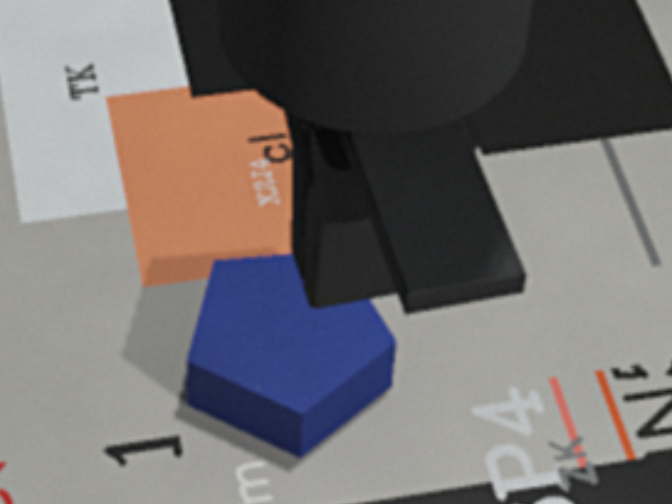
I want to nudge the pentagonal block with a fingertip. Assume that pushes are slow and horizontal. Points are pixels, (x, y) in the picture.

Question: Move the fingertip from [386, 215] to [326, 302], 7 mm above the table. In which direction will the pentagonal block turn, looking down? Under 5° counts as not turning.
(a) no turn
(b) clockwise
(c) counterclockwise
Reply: a
